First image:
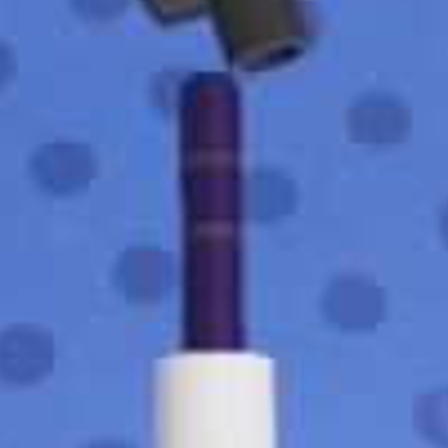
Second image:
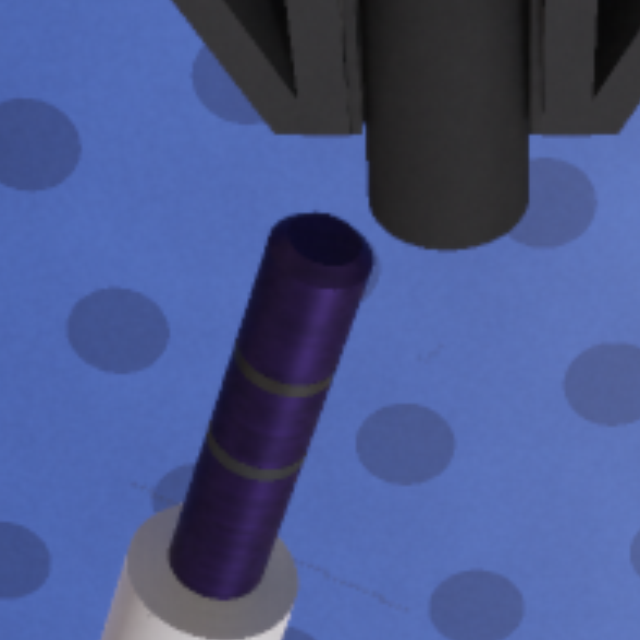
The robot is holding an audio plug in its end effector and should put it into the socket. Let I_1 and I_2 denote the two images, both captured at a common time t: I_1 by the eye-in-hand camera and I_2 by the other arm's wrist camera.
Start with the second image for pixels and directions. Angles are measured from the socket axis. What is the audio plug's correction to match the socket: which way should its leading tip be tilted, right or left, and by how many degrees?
Left, 16 degrees
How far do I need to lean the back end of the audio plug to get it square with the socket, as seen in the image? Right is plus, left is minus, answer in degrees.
16°
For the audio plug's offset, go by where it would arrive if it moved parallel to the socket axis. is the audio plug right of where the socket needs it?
no
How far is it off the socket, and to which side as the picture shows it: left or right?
7.3 mm to the left
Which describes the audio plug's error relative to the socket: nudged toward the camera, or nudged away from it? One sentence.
It's nudged toward the camera.
